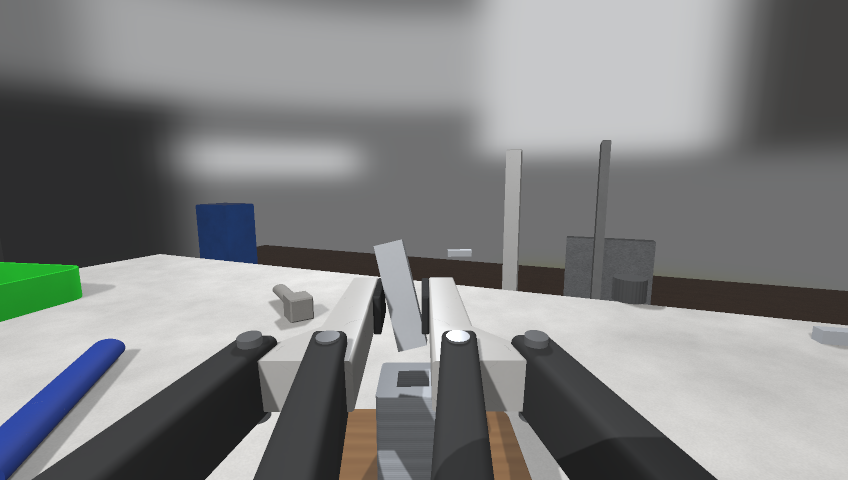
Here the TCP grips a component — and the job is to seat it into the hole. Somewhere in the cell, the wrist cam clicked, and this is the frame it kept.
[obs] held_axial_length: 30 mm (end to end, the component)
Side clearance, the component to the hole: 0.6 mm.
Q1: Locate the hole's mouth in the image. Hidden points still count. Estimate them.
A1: (413, 378)
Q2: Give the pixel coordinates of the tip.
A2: (413, 345)
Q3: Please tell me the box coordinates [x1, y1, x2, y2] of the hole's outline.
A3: [396, 370, 429, 386]
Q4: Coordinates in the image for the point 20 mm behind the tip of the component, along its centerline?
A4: (397, 277)
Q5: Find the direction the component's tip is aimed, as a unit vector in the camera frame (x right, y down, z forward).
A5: [0.23, 0.97, -0.07]
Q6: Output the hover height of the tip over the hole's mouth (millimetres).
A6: 10.8
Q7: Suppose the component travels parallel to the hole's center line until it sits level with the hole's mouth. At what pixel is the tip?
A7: (413, 380)
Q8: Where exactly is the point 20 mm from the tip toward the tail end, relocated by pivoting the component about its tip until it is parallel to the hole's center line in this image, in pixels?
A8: (412, 277)
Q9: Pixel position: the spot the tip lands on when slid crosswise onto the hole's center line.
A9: (413, 343)
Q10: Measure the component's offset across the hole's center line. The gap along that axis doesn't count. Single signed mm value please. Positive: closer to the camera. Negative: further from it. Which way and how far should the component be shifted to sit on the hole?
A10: -1.5
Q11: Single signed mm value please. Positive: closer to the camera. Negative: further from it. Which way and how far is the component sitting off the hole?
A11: 1.5
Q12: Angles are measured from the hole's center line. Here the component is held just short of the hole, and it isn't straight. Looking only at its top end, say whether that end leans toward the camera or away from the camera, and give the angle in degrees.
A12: Away from the camera, 13.2°
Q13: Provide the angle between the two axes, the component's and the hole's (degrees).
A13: 18.6
